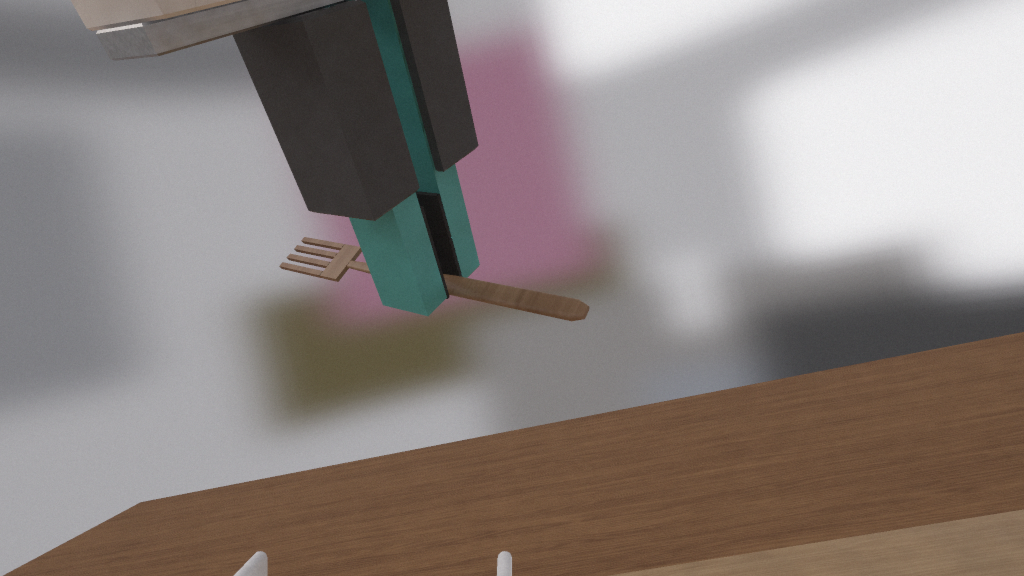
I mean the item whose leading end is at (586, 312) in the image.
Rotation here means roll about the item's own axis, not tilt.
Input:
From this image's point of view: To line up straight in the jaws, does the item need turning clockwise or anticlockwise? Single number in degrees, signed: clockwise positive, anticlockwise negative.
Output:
16
